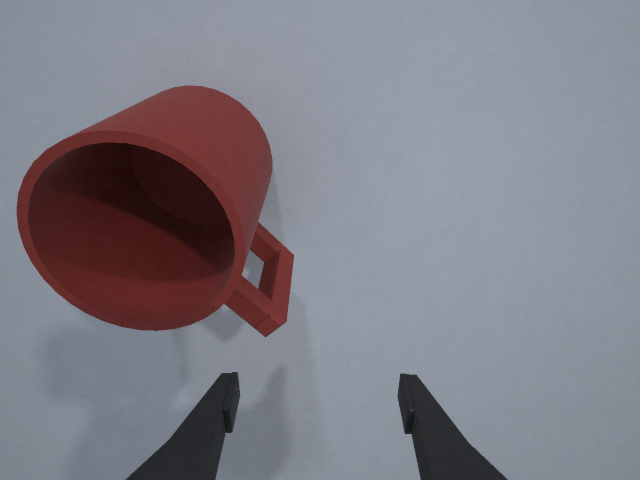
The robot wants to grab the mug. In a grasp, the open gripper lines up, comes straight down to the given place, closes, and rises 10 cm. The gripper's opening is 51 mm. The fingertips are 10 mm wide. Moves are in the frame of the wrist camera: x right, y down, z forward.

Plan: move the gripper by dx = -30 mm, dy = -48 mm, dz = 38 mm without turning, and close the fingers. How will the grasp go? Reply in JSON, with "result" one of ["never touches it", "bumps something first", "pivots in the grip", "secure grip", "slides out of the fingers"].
{"result": "secure grip"}

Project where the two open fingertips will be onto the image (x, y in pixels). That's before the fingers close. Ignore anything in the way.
[182, 234] and [308, 235]
